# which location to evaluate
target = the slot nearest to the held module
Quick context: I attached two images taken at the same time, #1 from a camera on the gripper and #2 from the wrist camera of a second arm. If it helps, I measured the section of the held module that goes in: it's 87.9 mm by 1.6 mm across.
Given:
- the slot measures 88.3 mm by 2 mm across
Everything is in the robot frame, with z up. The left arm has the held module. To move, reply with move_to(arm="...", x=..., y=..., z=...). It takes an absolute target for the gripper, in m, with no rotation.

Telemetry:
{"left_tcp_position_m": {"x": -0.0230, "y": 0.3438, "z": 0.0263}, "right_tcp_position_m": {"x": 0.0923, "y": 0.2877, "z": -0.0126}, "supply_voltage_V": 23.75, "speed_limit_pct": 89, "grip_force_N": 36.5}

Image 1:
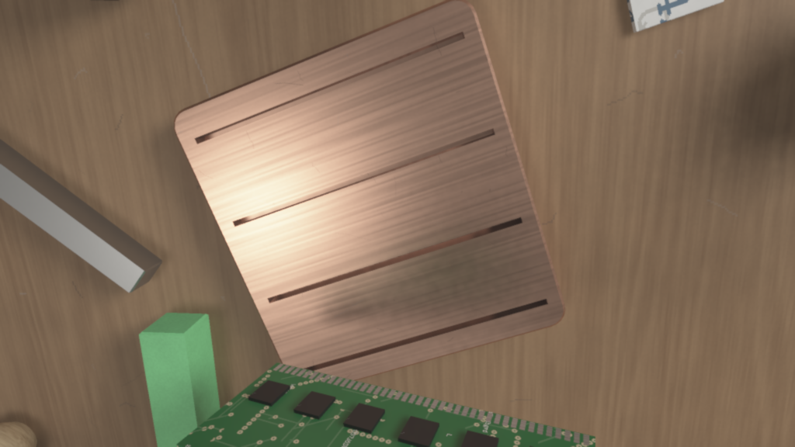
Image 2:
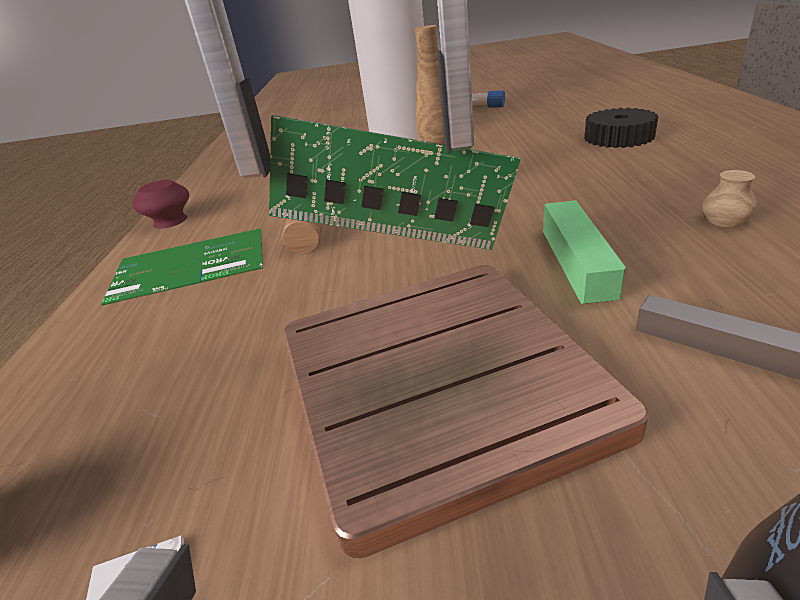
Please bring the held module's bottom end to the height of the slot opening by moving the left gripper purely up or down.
move_to(arm="left", x=-0.0230, y=0.3438, z=-0.0078)
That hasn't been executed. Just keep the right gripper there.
move_to(arm="right", x=0.0923, y=0.2877, z=-0.0126)
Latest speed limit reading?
89%
